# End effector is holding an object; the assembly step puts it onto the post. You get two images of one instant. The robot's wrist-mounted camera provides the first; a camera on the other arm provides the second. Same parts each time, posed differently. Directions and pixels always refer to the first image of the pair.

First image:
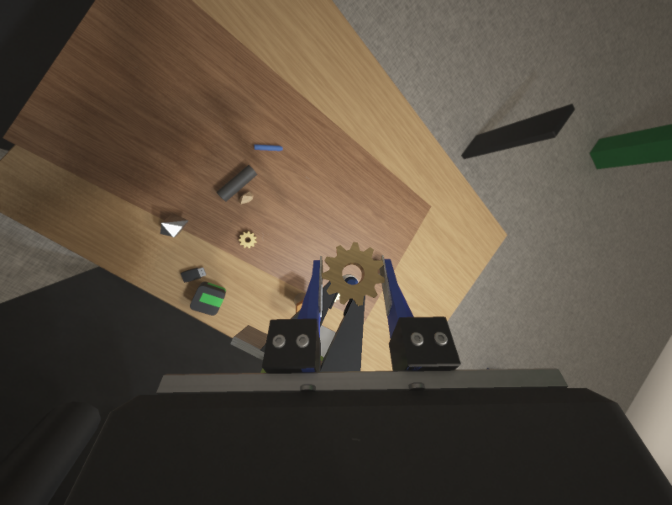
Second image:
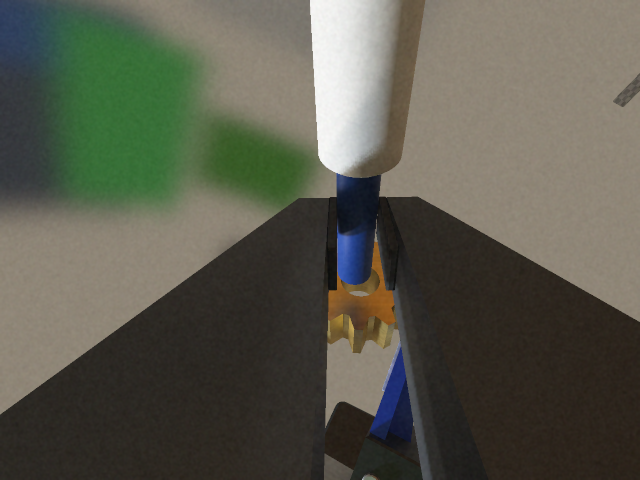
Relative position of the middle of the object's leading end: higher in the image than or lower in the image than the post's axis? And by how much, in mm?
Higher, 4.4 mm
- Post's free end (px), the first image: x=351, y=283

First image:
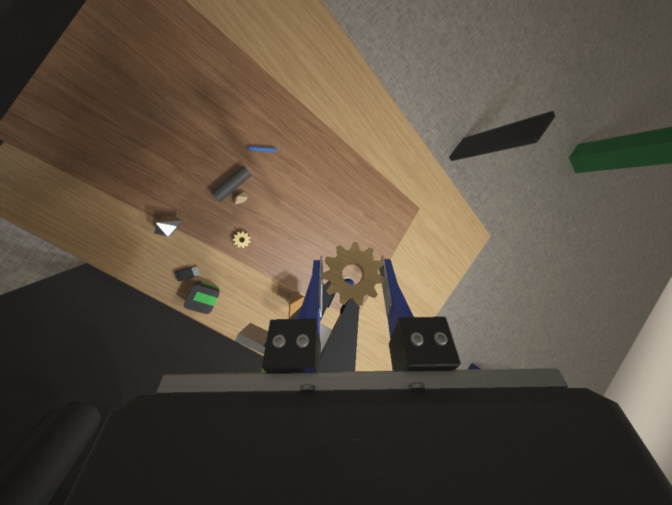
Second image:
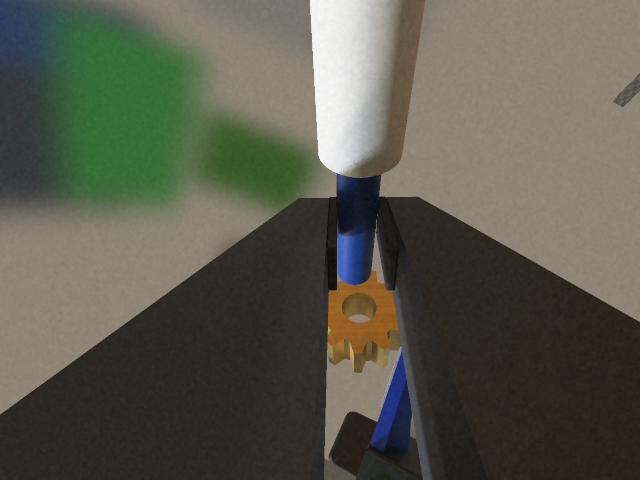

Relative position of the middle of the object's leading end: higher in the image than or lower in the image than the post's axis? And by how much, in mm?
Higher, 5.1 mm
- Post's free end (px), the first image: x=348, y=285

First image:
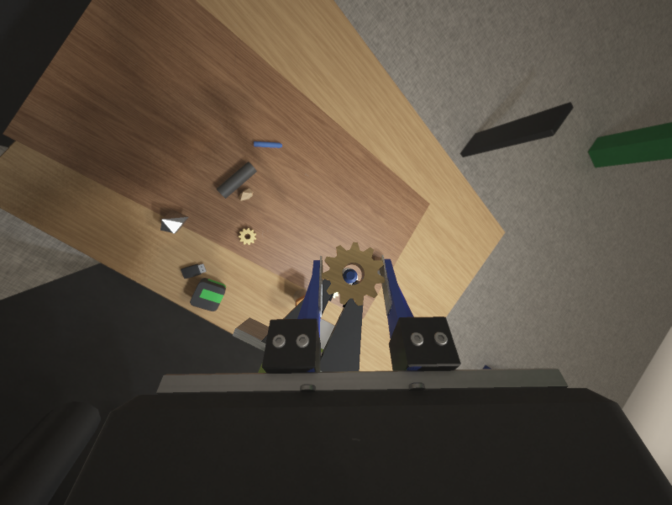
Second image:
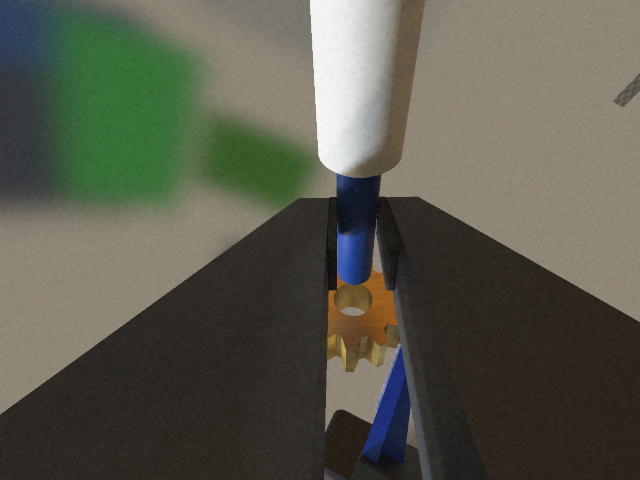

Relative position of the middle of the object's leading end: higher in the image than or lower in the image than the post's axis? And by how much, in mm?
0.0 mm
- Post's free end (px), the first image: x=350, y=275

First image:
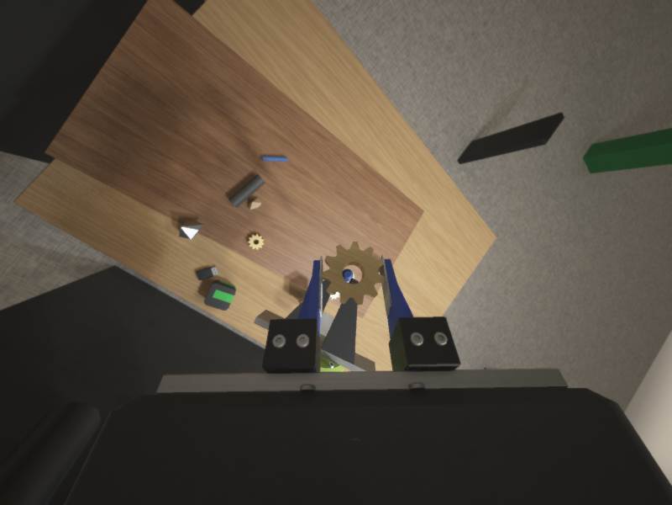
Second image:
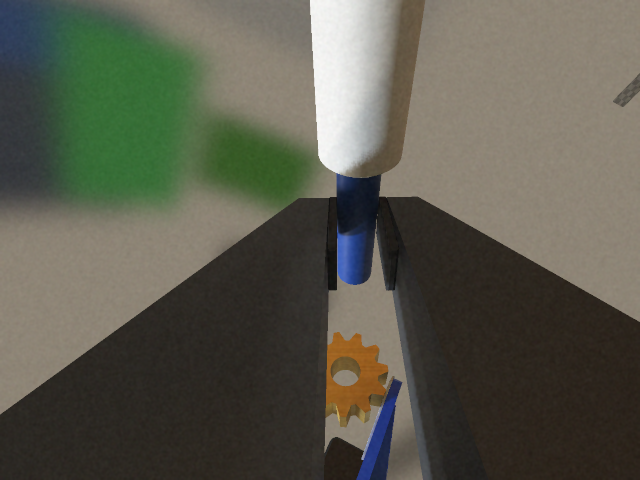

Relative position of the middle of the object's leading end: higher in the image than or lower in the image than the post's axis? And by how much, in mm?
Lower, 3.7 mm
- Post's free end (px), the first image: x=347, y=274

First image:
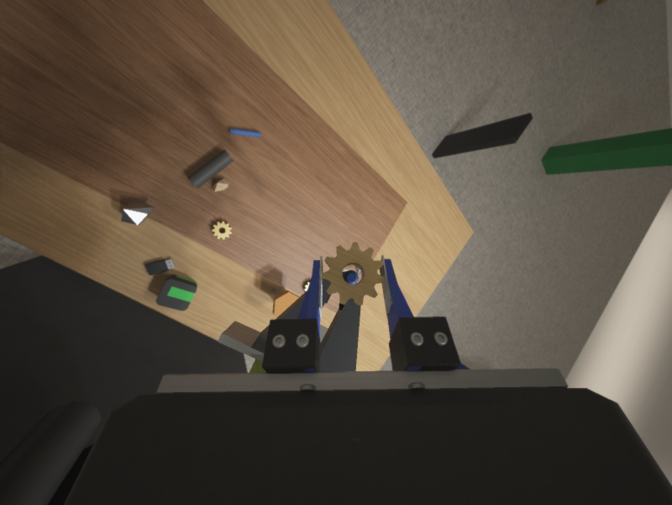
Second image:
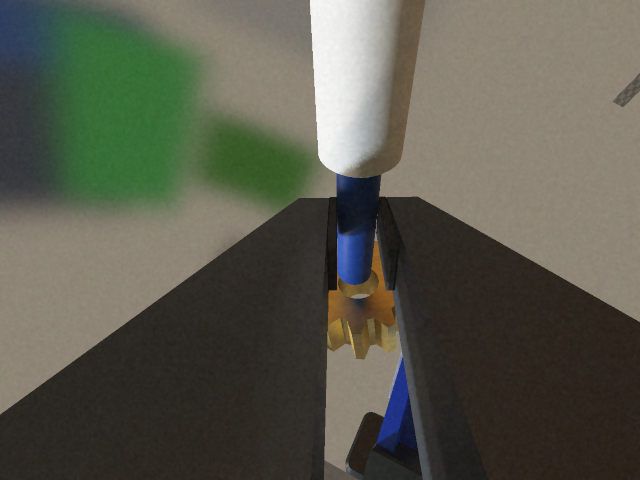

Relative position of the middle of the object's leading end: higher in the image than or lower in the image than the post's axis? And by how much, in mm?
Higher, 1.4 mm
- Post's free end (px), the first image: x=351, y=277
